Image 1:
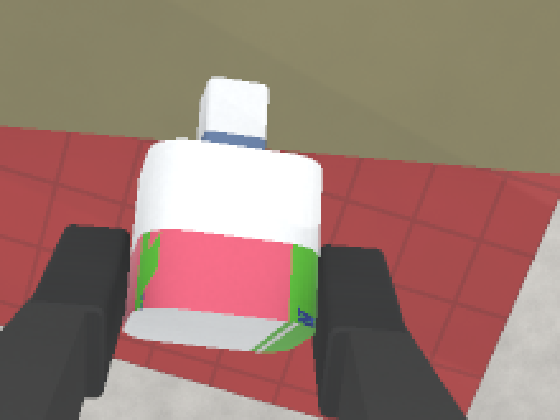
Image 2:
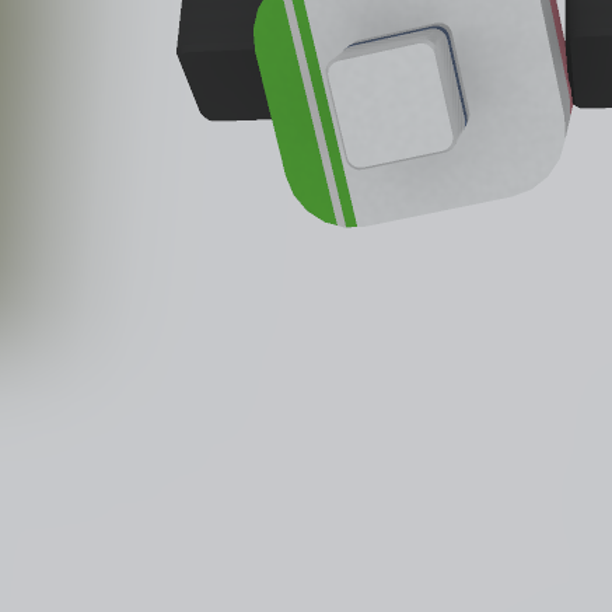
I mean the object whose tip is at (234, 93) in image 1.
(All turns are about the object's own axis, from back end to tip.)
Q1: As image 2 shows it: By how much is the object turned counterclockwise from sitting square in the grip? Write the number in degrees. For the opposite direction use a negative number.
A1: 10
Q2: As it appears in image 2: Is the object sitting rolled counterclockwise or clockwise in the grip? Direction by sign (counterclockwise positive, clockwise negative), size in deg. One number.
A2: 10
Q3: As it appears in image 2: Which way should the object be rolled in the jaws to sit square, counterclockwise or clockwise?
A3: Clockwise
